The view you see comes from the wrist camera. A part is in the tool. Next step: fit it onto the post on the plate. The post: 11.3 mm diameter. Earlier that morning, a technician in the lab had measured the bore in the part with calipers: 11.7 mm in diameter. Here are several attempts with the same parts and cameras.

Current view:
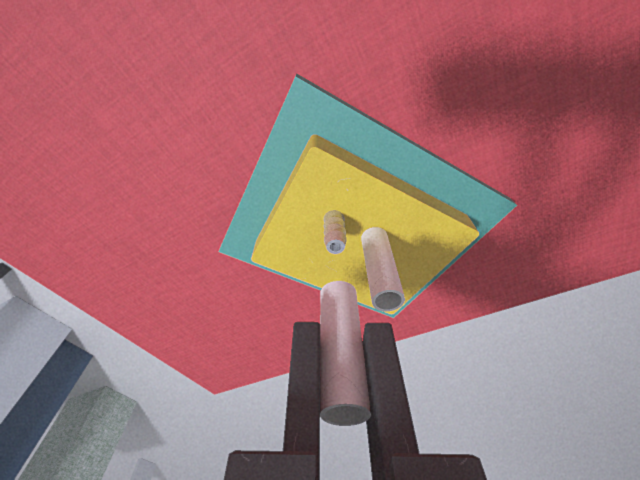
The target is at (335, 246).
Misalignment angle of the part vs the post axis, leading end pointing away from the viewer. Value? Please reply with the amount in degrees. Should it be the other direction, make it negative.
0.0
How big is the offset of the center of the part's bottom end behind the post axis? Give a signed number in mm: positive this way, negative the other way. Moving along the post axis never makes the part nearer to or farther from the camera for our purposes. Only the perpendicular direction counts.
0.0
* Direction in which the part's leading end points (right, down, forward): [0.02, -0.61, 0.79]
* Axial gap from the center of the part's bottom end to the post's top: 29.4 mm

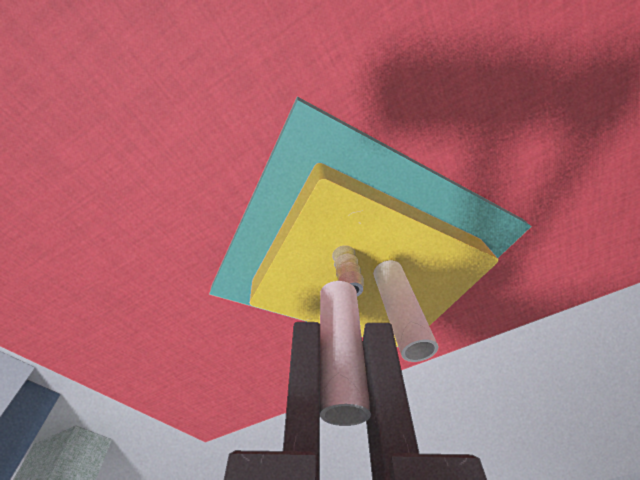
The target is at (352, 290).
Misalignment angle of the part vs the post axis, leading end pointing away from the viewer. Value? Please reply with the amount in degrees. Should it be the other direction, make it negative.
-0.7
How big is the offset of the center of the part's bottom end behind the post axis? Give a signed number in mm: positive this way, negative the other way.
-3.9
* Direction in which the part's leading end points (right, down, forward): [0.02, -0.61, 0.79]
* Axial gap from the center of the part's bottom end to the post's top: 3.6 mm

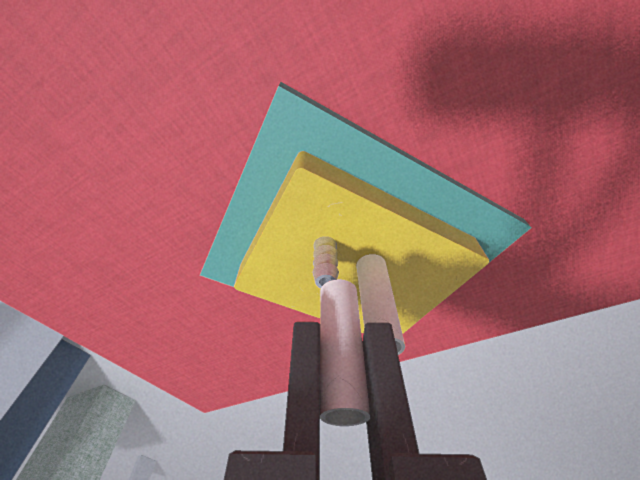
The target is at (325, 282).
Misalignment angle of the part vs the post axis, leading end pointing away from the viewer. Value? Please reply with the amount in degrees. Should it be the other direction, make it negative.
-2.6
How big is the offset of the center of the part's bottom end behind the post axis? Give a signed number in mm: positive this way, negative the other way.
-0.6
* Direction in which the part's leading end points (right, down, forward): [0.02, -0.66, 0.75]
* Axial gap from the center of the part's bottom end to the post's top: 5.6 mm

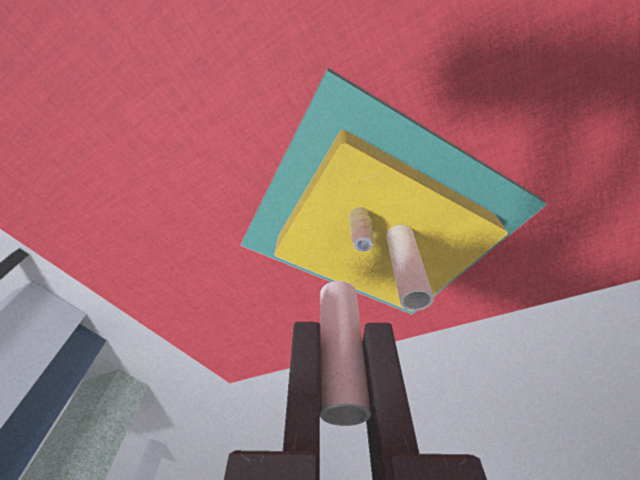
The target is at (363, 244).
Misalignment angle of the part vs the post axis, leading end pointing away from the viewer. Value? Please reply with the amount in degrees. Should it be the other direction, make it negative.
1.5
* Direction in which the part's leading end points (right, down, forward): [0.02, -0.61, 0.79]
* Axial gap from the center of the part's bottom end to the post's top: 30.1 mm

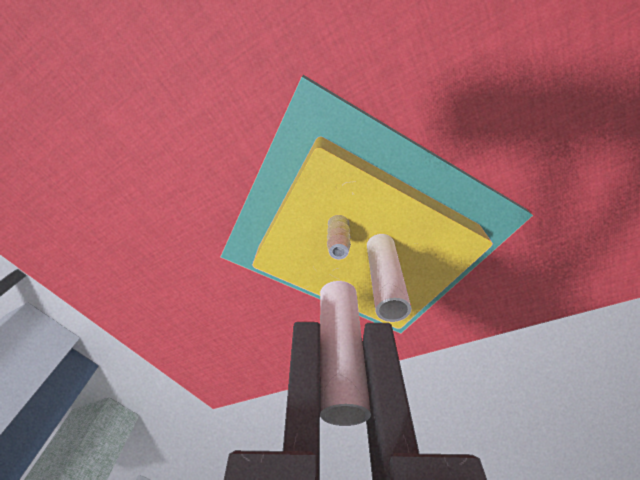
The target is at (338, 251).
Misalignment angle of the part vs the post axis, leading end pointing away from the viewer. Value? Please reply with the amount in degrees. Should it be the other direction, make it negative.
-3.2
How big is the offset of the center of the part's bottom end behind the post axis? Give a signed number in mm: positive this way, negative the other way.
3.9
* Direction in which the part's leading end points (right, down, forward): [0.02, -0.61, 0.79]
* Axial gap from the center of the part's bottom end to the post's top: 22.5 mm

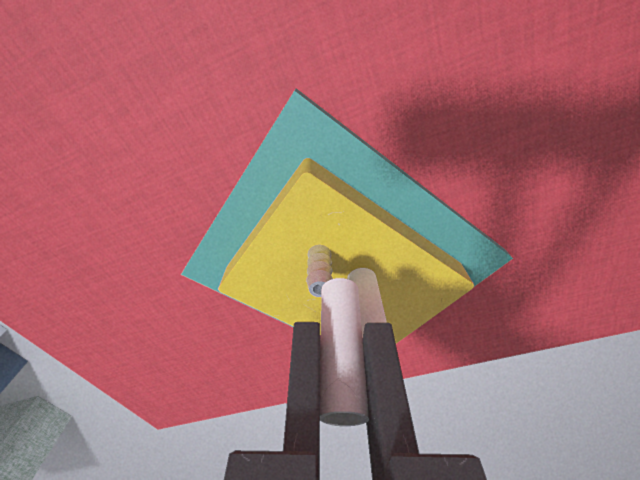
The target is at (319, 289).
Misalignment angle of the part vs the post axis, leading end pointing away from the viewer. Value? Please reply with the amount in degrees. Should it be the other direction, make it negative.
-10.0
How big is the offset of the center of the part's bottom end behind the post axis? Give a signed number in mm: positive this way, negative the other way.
-2.5
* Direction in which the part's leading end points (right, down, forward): [0.03, -0.70, 0.71]
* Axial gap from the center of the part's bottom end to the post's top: 2.8 mm
